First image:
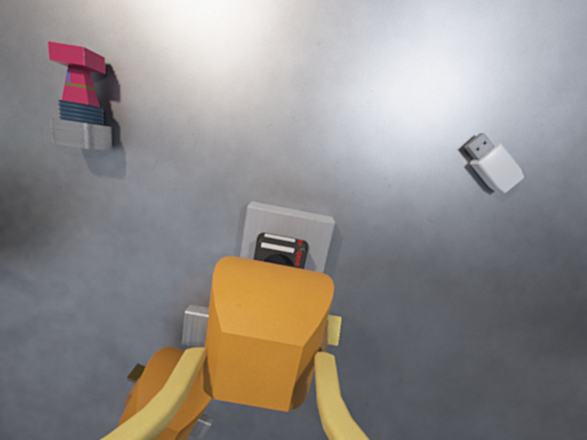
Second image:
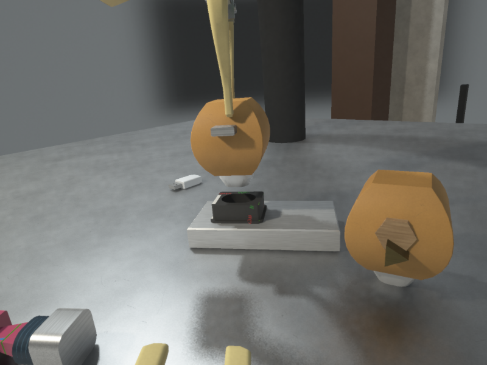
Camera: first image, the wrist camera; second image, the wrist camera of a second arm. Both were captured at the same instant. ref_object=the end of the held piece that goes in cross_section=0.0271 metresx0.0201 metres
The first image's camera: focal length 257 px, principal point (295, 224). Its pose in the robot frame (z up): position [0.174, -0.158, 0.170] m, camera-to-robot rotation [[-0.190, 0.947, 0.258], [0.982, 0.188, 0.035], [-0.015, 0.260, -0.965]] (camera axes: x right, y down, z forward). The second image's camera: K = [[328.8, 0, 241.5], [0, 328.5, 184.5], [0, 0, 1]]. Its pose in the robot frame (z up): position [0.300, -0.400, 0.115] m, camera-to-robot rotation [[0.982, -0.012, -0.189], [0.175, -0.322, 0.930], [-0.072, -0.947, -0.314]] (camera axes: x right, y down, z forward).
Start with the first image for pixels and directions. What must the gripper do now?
It's lined up and straight, so slide it straight in.
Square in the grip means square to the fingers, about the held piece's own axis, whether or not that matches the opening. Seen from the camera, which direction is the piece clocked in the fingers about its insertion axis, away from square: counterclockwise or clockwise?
clockwise
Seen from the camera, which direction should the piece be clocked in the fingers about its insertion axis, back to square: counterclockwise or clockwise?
counterclockwise
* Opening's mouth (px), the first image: (276, 274)
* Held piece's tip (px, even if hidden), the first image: (274, 283)
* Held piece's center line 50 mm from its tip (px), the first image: (262, 342)
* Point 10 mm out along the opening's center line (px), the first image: (275, 281)
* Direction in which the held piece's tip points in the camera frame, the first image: [0.02, -0.26, 0.97]
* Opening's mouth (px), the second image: (238, 198)
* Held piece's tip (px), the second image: (237, 184)
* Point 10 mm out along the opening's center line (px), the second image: (237, 186)
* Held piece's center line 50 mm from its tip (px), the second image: (231, 120)
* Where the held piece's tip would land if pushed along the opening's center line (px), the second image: (238, 198)
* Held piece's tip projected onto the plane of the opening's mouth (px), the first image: (276, 274)
